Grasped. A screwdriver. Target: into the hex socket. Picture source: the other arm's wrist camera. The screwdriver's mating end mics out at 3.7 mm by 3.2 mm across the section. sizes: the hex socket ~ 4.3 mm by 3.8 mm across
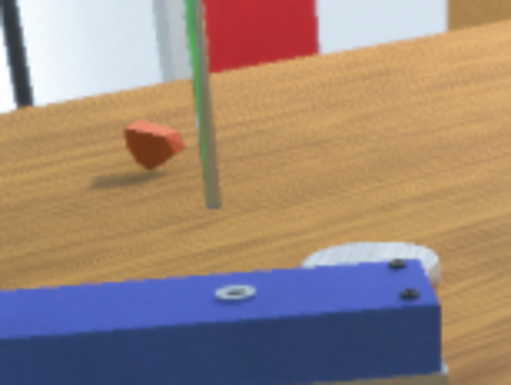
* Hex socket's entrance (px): [235, 292]
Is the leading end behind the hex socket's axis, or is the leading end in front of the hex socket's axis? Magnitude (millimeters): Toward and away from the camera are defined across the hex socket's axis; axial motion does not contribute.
Unclear from this view: somewhere between 0.0 mm and 10.0 mm behind. I'd look again from closer, or from another side.
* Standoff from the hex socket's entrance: 16.8 mm
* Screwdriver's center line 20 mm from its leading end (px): [203, 102]
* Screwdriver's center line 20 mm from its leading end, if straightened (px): [202, 102]
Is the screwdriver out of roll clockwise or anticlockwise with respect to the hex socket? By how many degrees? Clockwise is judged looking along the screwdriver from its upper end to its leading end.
Hard to tell from this view: probably between 63.0° clockwise and 21.0° anticlockwise. I'd look again from closer, or from another side.
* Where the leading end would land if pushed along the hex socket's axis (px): [222, 289]
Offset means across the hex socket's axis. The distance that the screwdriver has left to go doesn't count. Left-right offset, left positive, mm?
2.6 mm
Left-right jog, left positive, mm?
-2.6 mm
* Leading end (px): [214, 207]
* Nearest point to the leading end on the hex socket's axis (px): [227, 209]
